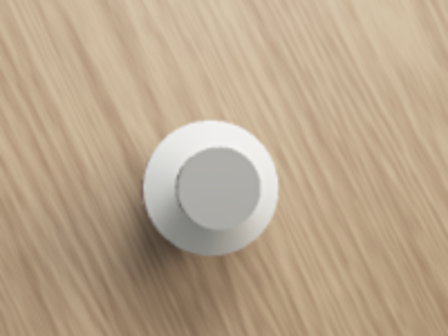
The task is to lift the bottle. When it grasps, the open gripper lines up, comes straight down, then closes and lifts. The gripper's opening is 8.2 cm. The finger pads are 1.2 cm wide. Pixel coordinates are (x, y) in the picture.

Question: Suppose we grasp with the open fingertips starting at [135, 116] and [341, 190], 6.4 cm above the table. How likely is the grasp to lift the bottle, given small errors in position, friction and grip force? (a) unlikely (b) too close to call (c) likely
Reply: b
